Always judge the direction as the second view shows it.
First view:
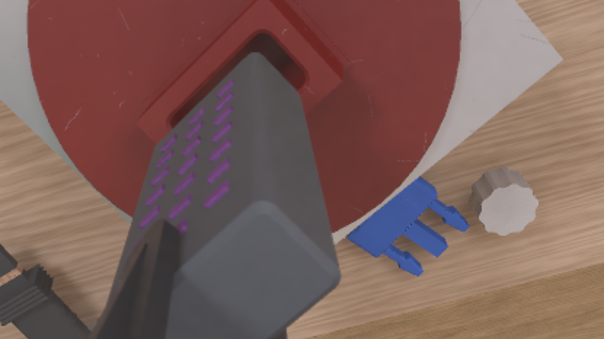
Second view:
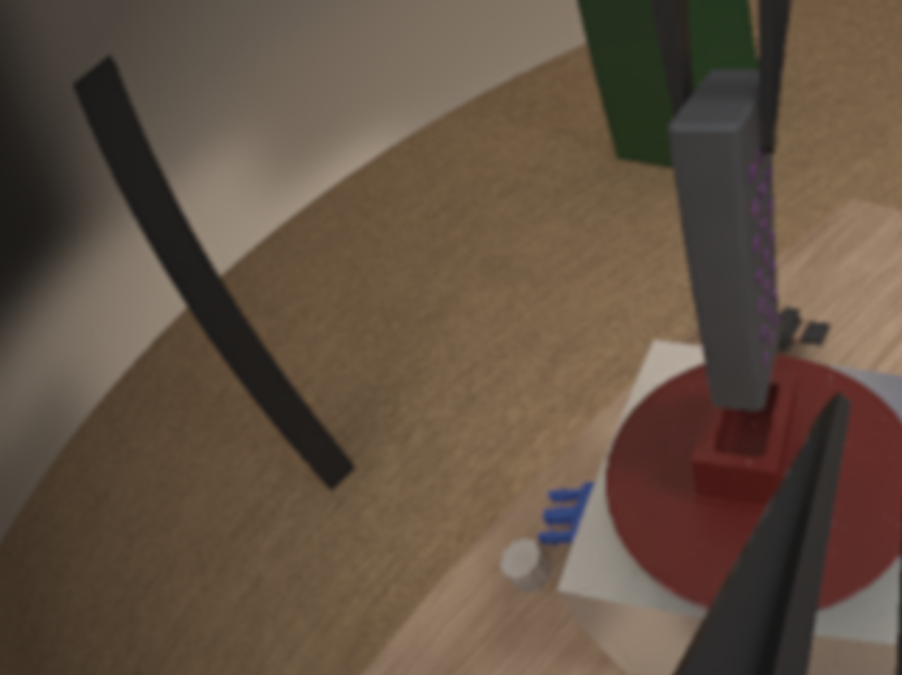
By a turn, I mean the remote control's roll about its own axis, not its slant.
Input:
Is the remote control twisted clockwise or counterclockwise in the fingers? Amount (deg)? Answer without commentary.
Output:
Clockwise, 5°
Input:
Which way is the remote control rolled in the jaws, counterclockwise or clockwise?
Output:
Clockwise
